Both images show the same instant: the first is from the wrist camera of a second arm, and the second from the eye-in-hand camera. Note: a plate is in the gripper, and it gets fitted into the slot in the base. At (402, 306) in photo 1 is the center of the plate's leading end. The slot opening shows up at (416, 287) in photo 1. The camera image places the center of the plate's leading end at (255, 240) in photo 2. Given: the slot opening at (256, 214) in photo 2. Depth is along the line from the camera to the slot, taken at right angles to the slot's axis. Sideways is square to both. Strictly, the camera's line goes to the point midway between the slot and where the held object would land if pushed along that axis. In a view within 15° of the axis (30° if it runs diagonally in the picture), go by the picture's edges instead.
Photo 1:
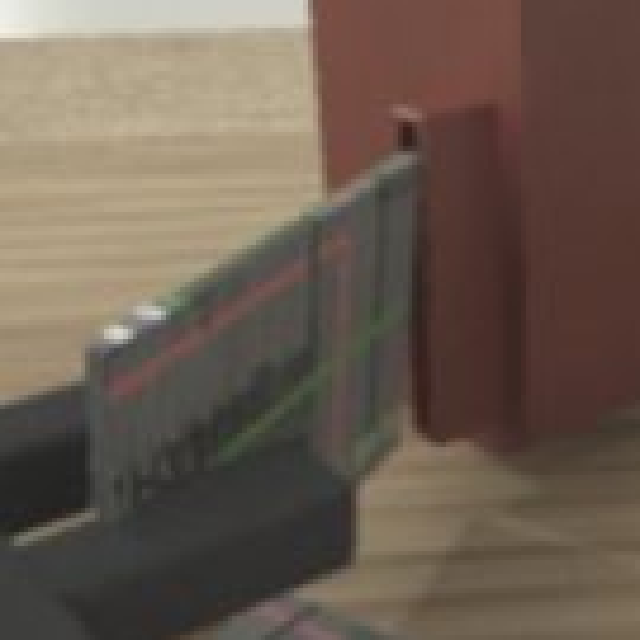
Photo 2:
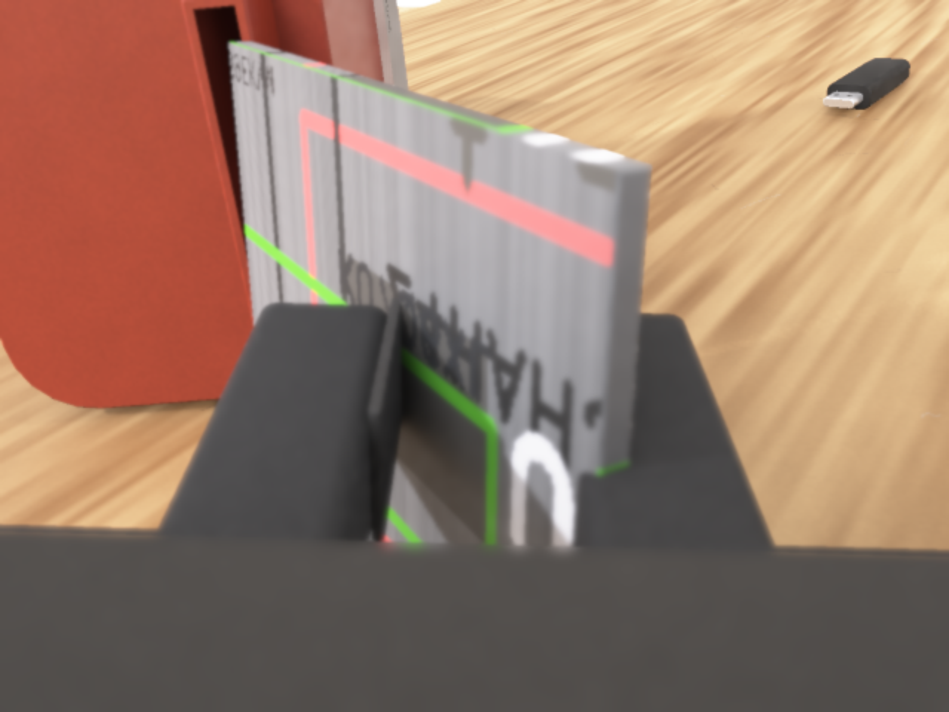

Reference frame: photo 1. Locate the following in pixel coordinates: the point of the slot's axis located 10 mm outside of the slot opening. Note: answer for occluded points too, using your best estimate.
(359, 304)
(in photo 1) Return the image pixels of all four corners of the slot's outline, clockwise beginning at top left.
(396, 118), (417, 124), (433, 439), (414, 428)
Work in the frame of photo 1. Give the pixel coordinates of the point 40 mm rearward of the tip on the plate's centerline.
(267, 420)
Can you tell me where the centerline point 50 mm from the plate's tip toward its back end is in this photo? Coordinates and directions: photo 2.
(446, 394)
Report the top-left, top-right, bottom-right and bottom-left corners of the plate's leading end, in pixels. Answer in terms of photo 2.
(228, 42), (249, 41), (279, 408), (261, 412)
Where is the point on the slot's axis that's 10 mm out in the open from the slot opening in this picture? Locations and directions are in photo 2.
(239, 243)
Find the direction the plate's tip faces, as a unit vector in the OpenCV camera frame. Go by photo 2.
[-0.50, -0.35, 0.79]
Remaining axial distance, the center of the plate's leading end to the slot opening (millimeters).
2.5 mm
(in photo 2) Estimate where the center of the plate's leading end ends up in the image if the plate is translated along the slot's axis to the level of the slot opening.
(259, 233)
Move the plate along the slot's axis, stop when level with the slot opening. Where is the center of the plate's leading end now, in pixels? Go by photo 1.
(416, 302)
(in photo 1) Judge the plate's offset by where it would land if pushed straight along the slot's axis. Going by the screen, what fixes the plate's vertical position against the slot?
Bring it higher
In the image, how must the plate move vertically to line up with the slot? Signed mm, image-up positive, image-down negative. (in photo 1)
+2.2 mm
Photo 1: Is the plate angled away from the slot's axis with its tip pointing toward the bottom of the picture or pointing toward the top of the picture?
up
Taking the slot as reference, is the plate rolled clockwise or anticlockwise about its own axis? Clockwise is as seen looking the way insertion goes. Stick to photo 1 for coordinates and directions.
clockwise
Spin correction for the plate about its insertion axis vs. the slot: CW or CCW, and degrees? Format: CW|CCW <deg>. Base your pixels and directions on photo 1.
CCW 7.0
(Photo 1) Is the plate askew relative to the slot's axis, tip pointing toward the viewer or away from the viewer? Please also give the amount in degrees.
away, 28.2°
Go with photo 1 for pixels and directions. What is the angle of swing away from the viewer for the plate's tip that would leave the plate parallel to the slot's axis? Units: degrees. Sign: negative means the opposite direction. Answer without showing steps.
-28.2
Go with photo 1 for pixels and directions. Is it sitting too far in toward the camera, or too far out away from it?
Too far out away from it
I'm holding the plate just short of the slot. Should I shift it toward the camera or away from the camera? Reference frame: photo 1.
I should shift it toward the camera.
